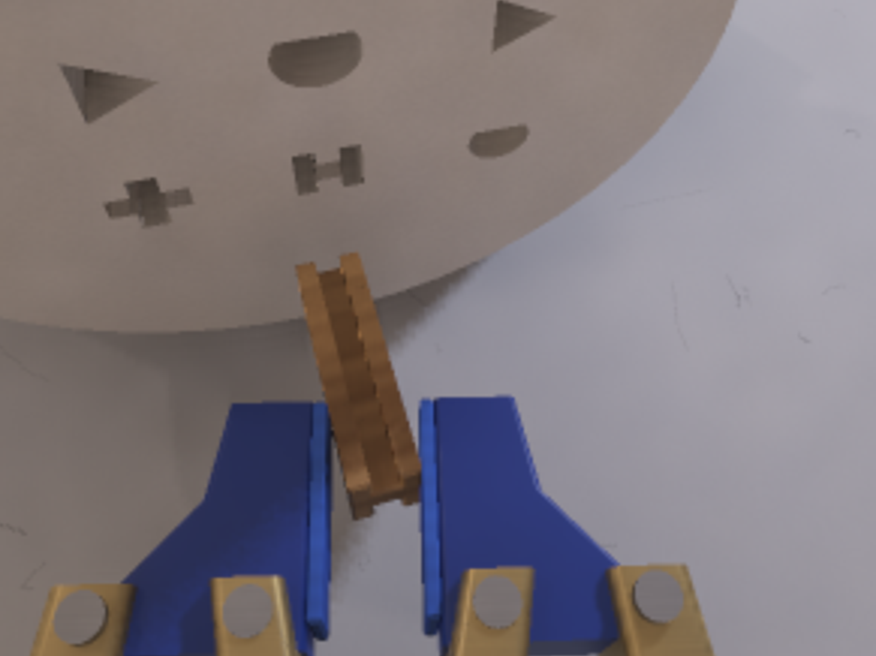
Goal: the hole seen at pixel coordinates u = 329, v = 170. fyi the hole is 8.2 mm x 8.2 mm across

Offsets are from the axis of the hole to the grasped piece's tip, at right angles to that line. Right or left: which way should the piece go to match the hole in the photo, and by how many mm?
Right, 2.7 mm

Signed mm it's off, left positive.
2.7 mm

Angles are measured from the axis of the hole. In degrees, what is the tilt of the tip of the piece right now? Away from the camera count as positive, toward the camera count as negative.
+8.5°

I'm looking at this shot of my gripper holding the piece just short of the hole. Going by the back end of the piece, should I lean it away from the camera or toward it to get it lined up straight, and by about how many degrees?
Away from the camera, 8.5°

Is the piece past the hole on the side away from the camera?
Yes

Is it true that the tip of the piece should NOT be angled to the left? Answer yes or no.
yes

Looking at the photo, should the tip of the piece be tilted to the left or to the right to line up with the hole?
To the right.
